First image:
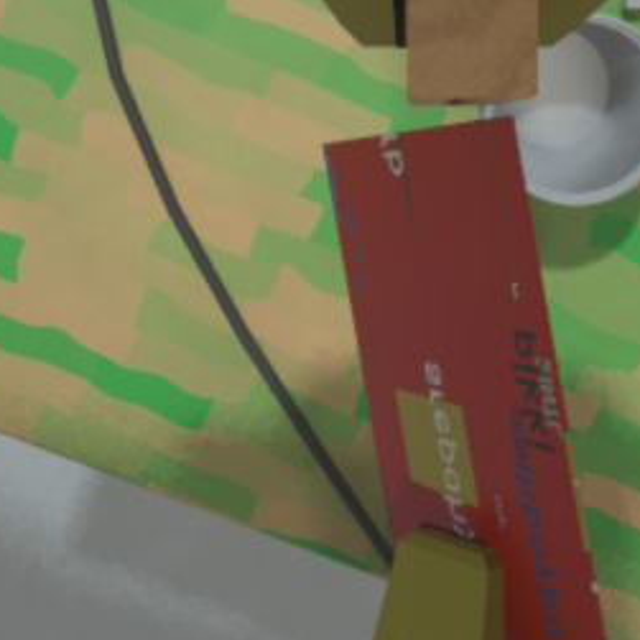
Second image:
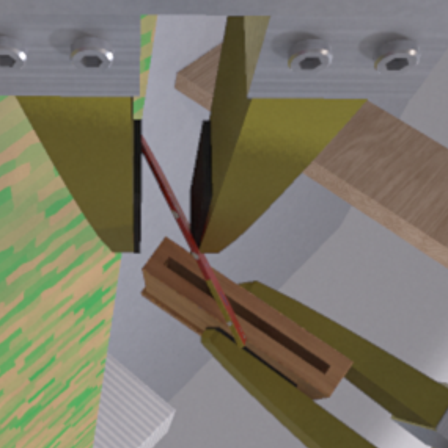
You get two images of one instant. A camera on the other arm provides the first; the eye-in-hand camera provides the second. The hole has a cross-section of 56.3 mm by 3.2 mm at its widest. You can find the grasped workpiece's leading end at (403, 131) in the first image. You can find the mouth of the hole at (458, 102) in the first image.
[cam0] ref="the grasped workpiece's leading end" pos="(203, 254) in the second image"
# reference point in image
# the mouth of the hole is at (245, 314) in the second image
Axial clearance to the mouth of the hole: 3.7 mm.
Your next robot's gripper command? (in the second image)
Swing the grasped workpiece's rear end 6° right and 8° up in the image, pivoting on its tip. Roll it 29° counterclockwise, as seen from its rear end. Move the grasped workpiece 12.0 mm right and 17.1 mm down in the image. Then slide it straight in.
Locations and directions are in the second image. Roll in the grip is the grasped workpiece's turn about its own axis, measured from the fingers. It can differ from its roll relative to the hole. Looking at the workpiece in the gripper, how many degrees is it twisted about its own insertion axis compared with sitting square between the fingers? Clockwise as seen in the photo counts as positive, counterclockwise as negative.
-27°
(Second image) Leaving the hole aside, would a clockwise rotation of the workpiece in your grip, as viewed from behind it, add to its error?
No
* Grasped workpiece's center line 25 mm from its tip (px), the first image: (434, 306)
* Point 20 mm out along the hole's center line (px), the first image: (458, 265)
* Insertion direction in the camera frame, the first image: [0.00, -1.00, 0.02]
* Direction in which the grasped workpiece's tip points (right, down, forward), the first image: [-0.17, -0.98, 0.01]
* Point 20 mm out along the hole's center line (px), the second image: (252, 302)
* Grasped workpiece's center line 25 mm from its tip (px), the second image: (196, 244)
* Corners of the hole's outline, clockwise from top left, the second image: (169, 256), (331, 365), (325, 374), (162, 264)
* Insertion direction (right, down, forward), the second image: [0.06, 0.19, 0.98]
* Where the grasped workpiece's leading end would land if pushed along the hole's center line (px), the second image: (202, 257)
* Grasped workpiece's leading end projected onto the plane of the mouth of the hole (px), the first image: (403, 104)
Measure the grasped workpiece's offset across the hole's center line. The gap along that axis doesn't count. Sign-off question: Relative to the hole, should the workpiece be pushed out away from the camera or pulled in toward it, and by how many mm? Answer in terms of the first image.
In toward the camera, 19.6 mm
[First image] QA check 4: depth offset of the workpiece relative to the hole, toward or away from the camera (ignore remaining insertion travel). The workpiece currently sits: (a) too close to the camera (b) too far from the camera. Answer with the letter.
b
